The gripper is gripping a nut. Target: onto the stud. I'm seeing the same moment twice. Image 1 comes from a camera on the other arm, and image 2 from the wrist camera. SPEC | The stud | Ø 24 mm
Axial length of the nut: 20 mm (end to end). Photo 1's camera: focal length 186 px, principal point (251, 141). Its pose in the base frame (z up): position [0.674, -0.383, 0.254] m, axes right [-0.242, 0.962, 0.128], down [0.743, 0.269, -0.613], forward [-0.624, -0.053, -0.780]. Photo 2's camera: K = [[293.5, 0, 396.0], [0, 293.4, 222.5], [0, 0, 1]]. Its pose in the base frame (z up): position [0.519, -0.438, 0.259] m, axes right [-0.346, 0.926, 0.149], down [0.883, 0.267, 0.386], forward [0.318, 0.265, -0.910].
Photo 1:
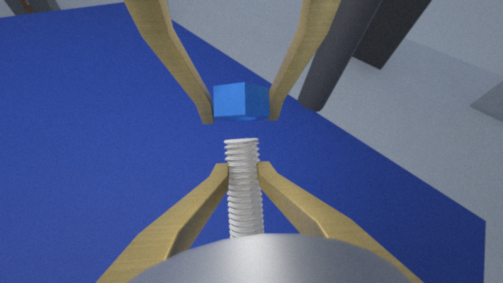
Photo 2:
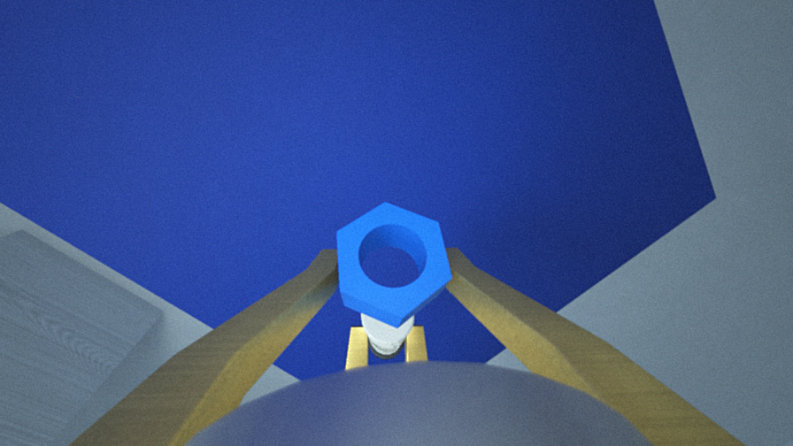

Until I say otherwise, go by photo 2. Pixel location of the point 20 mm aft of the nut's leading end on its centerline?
(392, 254)
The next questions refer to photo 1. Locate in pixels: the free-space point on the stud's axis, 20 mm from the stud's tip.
(239, 109)
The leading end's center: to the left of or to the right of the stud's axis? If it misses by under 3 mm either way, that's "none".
none
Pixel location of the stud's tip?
(241, 139)
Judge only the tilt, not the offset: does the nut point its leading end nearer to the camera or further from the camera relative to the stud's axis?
Nearer
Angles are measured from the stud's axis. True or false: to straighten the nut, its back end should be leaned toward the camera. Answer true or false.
true
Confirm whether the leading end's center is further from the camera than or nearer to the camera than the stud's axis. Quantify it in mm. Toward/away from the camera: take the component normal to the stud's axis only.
Further, 14 mm
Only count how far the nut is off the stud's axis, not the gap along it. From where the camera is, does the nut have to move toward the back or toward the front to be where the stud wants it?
front
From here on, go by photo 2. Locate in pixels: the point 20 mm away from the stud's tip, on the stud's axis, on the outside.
(388, 306)
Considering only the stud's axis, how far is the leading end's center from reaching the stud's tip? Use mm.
15 mm
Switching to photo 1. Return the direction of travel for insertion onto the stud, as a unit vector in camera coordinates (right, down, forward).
[0.06, 1.00, 0.05]
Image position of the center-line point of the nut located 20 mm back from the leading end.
(239, 91)
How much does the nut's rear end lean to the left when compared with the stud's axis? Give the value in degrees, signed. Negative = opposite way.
-2.3
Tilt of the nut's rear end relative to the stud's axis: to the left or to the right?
Right
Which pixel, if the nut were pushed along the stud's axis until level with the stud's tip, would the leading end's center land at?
(241, 138)
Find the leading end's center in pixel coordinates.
(240, 118)
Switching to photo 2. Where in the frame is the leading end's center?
(389, 273)
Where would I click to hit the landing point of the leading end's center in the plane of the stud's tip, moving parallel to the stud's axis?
(389, 282)
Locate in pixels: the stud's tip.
(387, 315)
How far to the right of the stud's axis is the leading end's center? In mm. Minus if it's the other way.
0
